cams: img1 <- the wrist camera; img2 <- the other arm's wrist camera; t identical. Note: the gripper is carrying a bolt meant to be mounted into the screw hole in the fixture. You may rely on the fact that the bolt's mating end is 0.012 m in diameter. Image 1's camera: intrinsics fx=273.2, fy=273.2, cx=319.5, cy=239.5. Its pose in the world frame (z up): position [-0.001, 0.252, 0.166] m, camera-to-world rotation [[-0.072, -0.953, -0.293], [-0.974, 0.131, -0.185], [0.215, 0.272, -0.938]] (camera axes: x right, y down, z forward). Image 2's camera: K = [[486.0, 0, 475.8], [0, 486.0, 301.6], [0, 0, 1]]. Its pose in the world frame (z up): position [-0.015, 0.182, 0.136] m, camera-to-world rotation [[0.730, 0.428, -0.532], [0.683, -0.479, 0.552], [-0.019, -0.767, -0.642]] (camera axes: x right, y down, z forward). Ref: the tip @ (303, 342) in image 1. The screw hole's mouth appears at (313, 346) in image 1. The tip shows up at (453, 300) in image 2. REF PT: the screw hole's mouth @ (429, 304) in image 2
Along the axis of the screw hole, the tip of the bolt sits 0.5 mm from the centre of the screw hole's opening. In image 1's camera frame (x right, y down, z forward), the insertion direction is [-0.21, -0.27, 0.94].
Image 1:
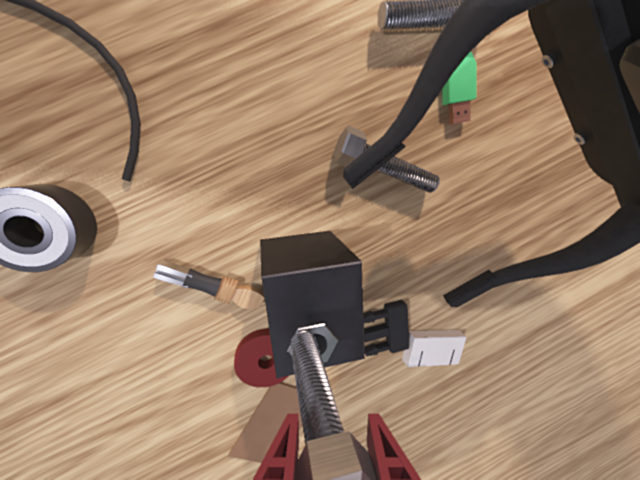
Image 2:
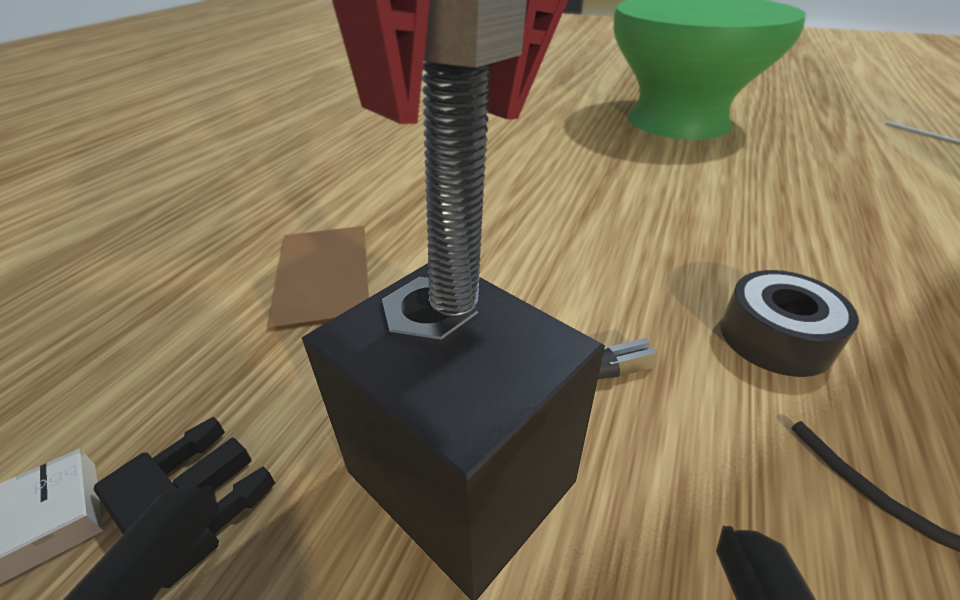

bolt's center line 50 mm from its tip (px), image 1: (326, 444)
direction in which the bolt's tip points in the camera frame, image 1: [-0.19, -0.22, 0.96]
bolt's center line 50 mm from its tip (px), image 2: (456, 83)
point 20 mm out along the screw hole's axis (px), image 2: (421, 233)
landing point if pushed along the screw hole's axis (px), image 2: (453, 302)
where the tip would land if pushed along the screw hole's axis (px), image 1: (302, 341)
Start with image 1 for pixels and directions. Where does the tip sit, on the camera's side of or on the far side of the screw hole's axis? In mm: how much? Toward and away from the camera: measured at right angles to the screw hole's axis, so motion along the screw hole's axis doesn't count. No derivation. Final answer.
camera's side, 4 mm
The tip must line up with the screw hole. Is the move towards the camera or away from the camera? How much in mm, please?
away, 4 mm
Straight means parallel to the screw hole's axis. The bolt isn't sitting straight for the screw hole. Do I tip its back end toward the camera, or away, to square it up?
Away
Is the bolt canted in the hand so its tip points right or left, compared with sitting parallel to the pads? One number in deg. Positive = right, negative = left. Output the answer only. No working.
-11
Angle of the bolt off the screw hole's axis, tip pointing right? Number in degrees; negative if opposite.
1
